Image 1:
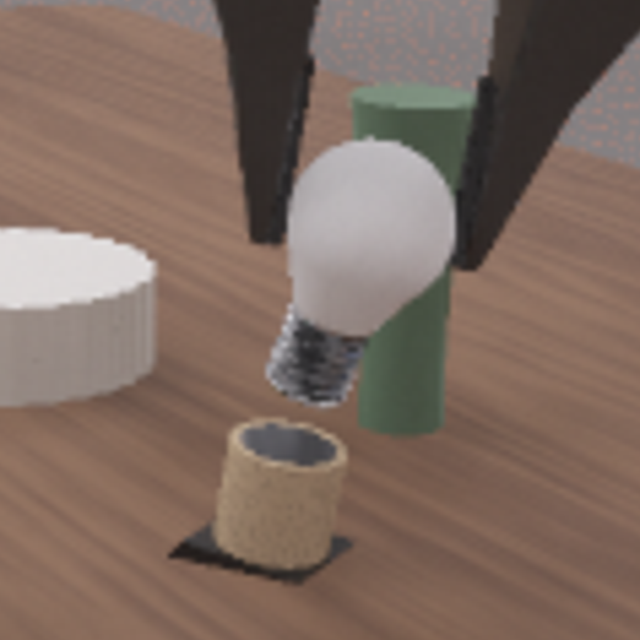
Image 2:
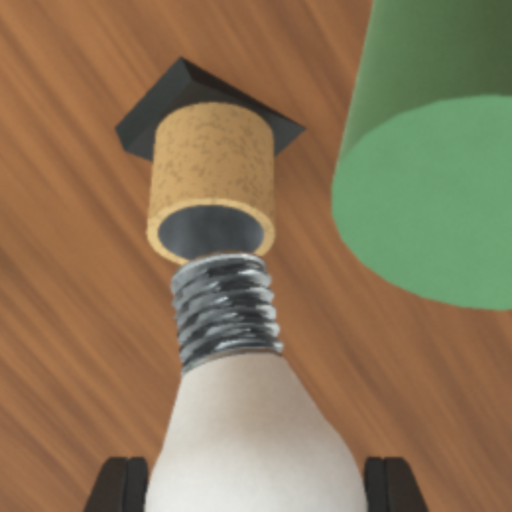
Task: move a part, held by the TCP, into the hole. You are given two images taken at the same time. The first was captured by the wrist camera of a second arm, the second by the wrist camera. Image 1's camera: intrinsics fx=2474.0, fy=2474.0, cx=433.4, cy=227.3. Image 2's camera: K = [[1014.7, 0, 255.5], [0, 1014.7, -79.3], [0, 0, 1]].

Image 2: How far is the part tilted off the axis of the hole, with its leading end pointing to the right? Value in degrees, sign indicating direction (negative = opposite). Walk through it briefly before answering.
Leading end at (219,271)
20 mm back along its center line: (246,451)
If it were straight, that would be at (213,446)
The difference has a component of 33.2 px to the right
At about 9.51 px/mm, that's 33.2 / 9.51 = 3.5 mm
Its back end leans asin(3.5 / 20) = 10° that way, so its leading end points to the left
=> -10
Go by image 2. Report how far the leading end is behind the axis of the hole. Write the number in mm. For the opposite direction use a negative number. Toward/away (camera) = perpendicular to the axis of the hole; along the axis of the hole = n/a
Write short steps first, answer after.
Image 2: leading end at (219,271), hole at (211,234)
Image 1: leading end at (304,386), hole at (288,444)
Let g be the gap along the axis, d the offset away from image 2's camera, and s the offset to the right in image 2
s ≈ 1.1 mm
In image 2 it looks 4.1 mm out along the axis: 0.85 g + 0.53 d = 4.1
In image 1 it looks 8.2 mm out along the axis: 0.92 g - 0.38 d + 0.05 s = 8.2
Solving: g = 7.2 mm, d = -3.9 mm
=> -3.9
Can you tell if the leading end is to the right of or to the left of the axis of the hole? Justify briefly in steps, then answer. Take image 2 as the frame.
Leading end at (219,271), hole at (211,234)
Gap along the axis ≈ 7.2 mm
Pushed straight in, it lands at (220,217)
Its miss has a component of 9.1 px to the right
Scale that way ≈ 7.96 px/mm
Offset = 9.1 / 7.96 = 1.1 mm
=> Right
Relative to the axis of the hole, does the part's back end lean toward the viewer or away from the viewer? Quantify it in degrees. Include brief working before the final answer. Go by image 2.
If it were straight, the part would be seen about 60° from end-on
It's seen about 67° from end-on
Its back end leans 67 - 60 = 7° away from the viewer, so its leading end points toward the viewer
=> Away, 7°
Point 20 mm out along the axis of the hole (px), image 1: (313,309)
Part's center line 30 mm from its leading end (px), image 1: (381,198)
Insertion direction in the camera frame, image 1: [-0.18, 0.94, 0.29]
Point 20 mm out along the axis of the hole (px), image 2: (205,393)
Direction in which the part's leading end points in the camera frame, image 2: [-0.17, -0.73, 0.66]
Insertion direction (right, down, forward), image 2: [0.00, -0.65, 0.76]
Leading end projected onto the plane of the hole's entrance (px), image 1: (295,434)
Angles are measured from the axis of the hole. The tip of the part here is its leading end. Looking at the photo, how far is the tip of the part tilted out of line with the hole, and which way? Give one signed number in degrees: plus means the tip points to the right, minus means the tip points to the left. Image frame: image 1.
-11°
